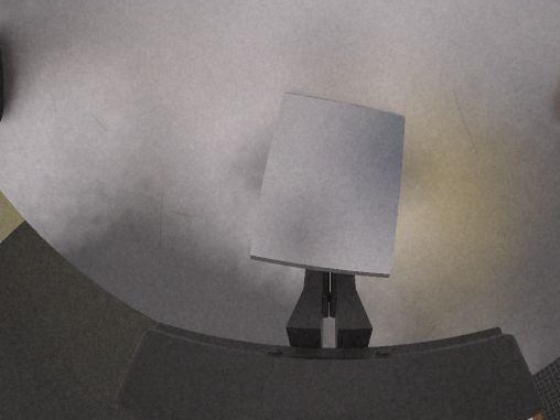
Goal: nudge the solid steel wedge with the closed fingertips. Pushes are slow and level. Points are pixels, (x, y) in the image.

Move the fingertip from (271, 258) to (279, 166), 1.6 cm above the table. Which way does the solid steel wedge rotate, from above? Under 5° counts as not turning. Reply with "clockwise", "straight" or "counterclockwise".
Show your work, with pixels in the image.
In the image, it goes mostly up.
The center of mass is at (330, 188).
The push's line passes left of the center of mass.
Pushing up, left of the center of mass, turns it clockwise.
Answer: clockwise
